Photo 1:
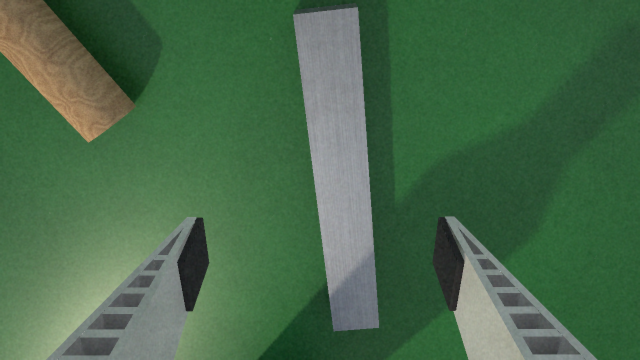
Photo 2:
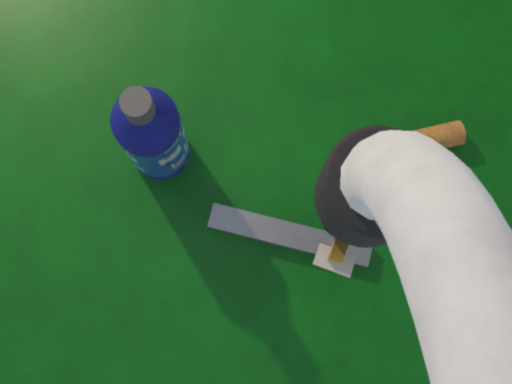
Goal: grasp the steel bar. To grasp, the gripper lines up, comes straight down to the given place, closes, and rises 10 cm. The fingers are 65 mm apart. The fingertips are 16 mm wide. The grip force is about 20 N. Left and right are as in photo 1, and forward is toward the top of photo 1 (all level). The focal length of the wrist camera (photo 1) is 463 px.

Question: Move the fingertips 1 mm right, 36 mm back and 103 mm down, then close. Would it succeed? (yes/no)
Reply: yes

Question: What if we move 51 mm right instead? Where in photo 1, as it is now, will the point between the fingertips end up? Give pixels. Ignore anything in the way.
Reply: (500, 240)

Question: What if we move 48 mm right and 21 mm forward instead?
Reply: (503, 174)

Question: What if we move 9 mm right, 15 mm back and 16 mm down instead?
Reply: (349, 249)

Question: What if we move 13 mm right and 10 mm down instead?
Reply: (363, 220)

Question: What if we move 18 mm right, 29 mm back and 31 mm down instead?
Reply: (369, 257)

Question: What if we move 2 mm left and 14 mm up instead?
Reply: (312, 271)

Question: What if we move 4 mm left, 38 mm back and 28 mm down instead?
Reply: (309, 281)

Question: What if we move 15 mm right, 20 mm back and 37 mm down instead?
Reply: (361, 226)
